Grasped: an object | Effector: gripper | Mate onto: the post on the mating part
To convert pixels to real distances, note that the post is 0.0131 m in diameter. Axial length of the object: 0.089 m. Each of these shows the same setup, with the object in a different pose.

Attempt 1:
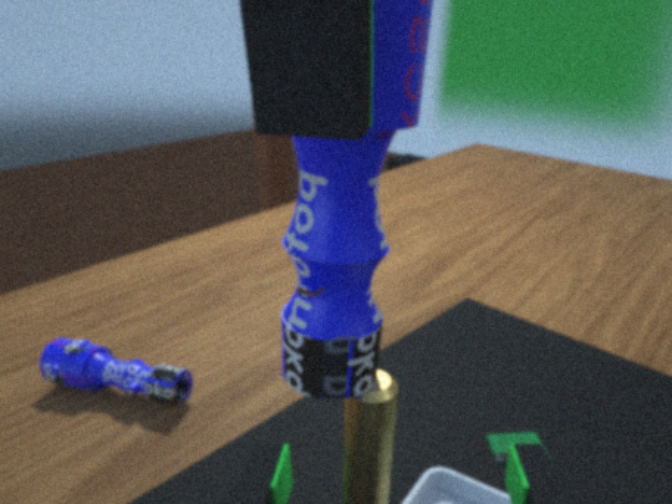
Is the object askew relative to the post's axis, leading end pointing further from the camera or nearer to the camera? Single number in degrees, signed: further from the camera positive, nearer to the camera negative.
0
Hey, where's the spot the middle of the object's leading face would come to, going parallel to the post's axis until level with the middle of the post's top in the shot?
(330, 373)
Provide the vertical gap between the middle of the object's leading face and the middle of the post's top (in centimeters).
0.1 cm

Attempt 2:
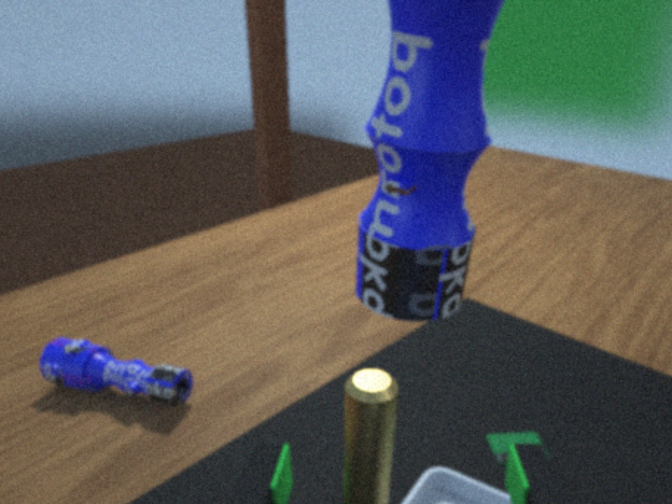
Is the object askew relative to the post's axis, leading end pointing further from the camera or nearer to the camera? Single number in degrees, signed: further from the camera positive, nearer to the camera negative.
5
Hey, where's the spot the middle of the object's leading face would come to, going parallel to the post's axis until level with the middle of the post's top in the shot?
(400, 384)
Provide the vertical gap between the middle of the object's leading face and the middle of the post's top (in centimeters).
2.5 cm

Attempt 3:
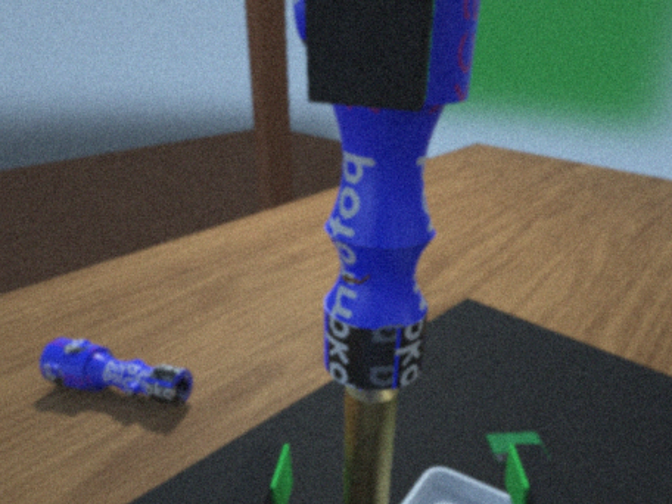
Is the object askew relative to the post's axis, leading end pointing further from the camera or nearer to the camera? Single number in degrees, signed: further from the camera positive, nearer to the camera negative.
0
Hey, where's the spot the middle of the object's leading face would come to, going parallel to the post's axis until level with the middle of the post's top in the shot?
(372, 380)
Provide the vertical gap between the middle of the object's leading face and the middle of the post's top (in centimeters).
0.5 cm

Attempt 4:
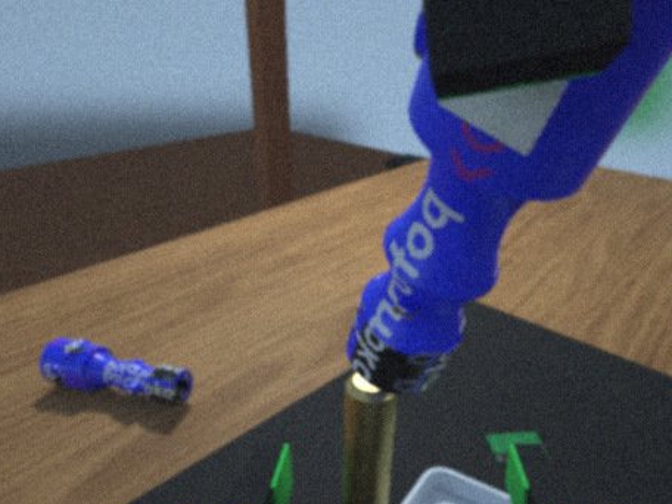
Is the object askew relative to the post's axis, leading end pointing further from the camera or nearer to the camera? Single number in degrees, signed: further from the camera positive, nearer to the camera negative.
22
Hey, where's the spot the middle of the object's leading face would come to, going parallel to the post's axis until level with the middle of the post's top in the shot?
(391, 381)
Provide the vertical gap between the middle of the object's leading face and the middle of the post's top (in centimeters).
0.9 cm

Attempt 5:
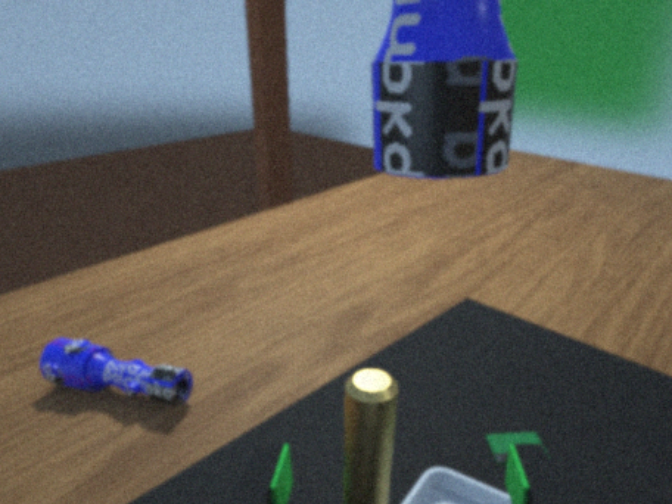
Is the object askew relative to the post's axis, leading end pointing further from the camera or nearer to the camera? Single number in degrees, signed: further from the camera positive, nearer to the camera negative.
-3
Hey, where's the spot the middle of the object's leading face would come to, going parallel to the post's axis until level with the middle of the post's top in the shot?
(413, 406)
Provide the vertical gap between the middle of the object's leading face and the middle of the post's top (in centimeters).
5.4 cm

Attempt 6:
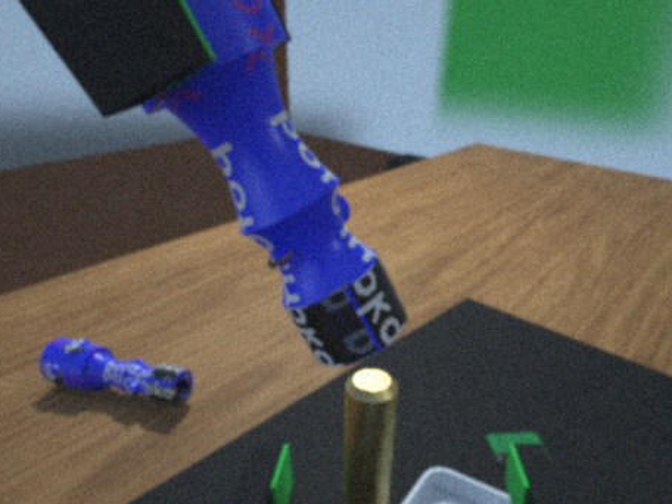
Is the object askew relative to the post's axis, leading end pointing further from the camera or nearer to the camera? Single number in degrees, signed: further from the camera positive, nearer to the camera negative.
-3
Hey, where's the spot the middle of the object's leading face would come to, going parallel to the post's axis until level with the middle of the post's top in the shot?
(360, 380)
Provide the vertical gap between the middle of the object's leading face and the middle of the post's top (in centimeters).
1.3 cm

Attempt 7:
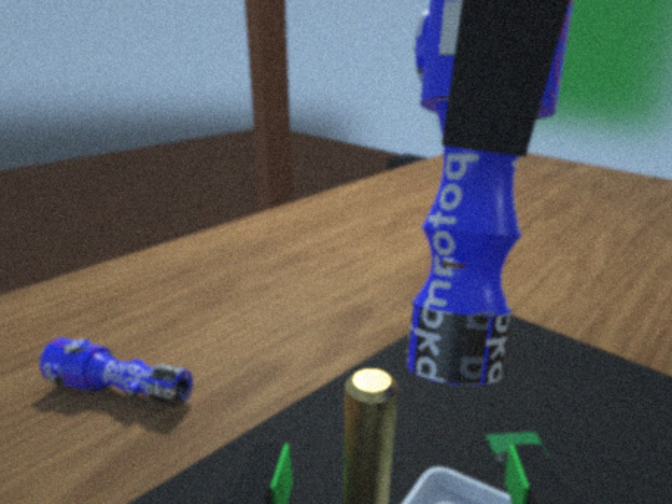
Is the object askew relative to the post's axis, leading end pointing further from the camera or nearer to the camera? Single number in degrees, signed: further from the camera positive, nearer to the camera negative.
-17
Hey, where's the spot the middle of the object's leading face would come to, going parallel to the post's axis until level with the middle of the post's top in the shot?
(451, 381)
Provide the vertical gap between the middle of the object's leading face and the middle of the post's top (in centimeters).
0.4 cm

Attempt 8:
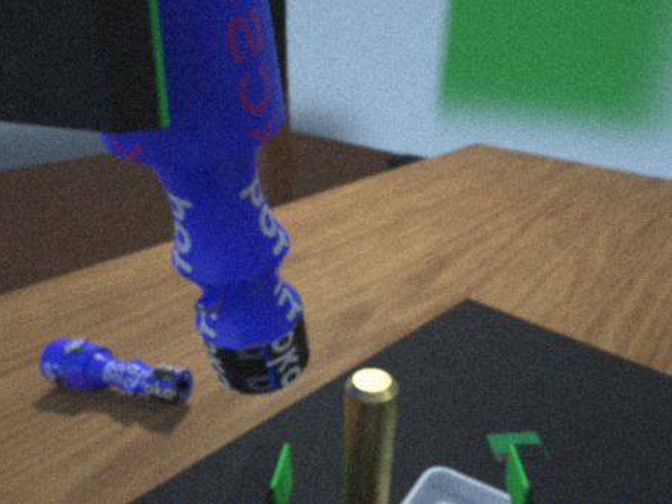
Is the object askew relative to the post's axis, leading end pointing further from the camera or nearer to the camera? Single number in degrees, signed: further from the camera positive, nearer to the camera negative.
16
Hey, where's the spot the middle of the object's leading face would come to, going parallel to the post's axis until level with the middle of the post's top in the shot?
(263, 368)
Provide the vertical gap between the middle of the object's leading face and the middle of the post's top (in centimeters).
0.3 cm
